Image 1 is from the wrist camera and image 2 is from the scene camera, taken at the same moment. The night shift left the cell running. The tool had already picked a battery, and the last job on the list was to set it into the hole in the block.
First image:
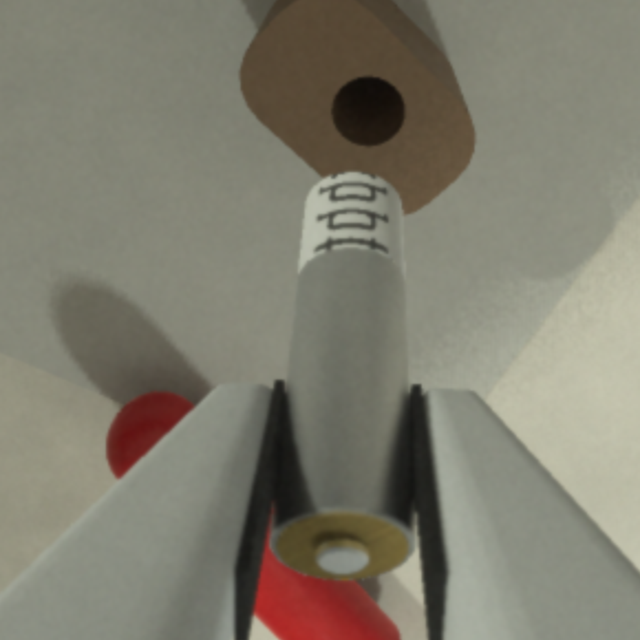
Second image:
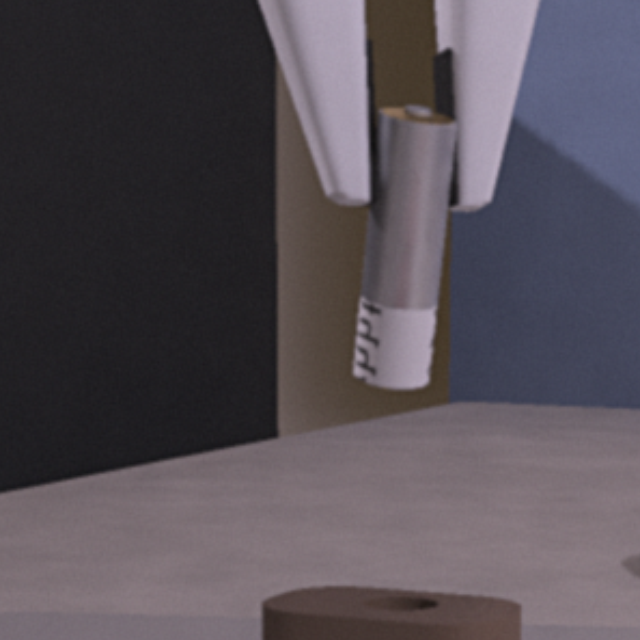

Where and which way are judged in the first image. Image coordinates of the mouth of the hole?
(368,111)
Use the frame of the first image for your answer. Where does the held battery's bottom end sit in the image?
(353,207)
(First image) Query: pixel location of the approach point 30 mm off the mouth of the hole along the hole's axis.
(368,171)
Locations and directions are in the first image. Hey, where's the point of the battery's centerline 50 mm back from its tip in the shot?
(342,549)
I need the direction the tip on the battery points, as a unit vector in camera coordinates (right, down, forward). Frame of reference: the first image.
[-0.01, -0.60, 0.80]
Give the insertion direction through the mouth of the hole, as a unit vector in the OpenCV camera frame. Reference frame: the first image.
[-0.02, -0.37, 0.93]
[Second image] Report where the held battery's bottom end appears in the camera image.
(391,378)
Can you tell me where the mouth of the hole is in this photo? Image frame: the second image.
(401,603)
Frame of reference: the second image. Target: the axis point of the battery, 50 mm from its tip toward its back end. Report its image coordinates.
(418,115)
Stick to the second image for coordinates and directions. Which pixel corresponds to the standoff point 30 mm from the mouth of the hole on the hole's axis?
(402,452)
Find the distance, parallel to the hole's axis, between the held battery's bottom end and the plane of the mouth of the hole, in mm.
44.3 mm
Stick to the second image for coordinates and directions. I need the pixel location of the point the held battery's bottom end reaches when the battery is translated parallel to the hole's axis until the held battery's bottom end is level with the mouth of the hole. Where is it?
(389,604)
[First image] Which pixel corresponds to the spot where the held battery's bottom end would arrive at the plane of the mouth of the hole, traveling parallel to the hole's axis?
(357,110)
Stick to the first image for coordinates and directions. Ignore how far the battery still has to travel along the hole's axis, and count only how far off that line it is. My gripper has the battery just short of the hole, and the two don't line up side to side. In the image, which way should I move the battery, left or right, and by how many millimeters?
Right, 2.2 mm
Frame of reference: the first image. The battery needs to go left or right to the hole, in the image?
Right
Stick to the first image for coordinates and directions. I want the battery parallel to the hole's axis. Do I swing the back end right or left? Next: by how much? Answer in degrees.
0°
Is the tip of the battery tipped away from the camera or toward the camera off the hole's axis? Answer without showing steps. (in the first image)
toward
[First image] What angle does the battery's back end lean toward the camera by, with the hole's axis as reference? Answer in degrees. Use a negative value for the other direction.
-15
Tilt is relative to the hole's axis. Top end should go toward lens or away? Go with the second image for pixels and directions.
away
